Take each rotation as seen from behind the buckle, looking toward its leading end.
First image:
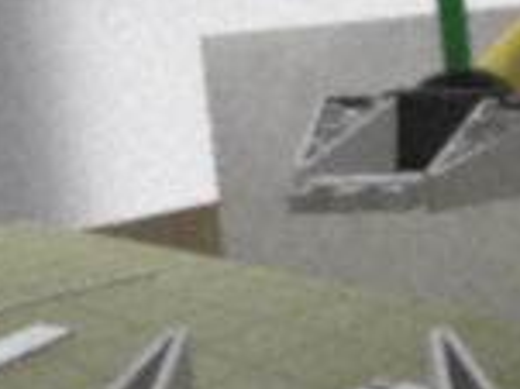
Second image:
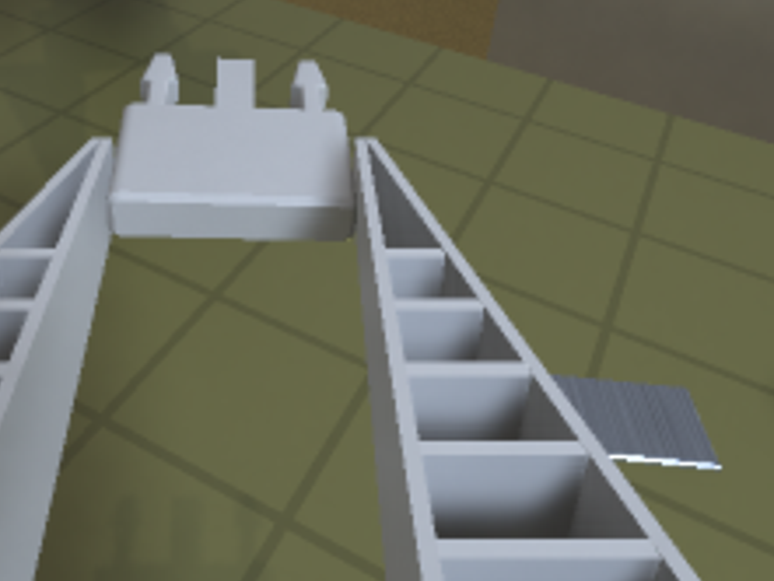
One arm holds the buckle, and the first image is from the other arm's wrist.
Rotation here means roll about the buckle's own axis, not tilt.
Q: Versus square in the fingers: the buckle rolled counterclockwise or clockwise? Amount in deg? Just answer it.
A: Clockwise, 4°
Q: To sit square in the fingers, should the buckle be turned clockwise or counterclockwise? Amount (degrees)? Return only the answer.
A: Counterclockwise, 4°
